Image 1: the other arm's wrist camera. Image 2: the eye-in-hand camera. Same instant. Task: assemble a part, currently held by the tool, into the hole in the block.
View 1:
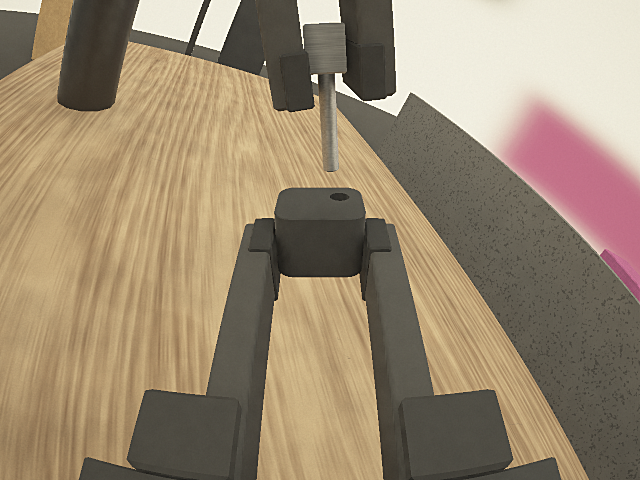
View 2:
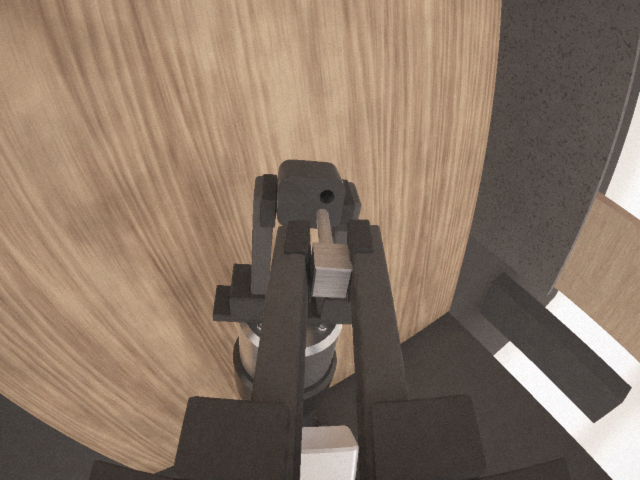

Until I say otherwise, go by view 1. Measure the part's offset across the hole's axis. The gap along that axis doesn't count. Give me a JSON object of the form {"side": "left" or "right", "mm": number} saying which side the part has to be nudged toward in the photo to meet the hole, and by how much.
{"side": "right", "mm": 2.7}
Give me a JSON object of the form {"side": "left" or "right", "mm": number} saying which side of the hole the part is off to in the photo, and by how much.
{"side": "left", "mm": 2.7}
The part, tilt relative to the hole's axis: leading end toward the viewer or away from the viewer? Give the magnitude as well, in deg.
1° away
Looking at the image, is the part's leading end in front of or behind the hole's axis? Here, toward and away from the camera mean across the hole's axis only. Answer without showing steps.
in front
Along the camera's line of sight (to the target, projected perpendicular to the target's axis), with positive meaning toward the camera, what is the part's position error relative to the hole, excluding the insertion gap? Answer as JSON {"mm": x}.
{"mm": 2.8}
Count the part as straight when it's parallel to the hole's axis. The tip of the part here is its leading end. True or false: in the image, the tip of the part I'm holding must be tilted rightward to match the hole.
False
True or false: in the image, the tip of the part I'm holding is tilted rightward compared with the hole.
True
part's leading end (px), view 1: (331, 169)
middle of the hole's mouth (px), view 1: (339, 196)
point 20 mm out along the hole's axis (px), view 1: (341, 133)
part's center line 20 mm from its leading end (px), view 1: (327, 102)
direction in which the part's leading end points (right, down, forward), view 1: [0.06, 0.85, 0.52]
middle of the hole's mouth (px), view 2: (327, 196)
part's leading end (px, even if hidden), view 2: (322, 213)
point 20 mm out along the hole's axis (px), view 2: (334, 221)
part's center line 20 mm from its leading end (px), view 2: (325, 242)
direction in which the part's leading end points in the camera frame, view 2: [-0.06, -0.53, 0.85]
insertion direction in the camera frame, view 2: [-0.11, -0.53, 0.84]
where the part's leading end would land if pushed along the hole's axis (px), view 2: (319, 202)
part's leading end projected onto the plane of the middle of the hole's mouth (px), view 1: (330, 200)
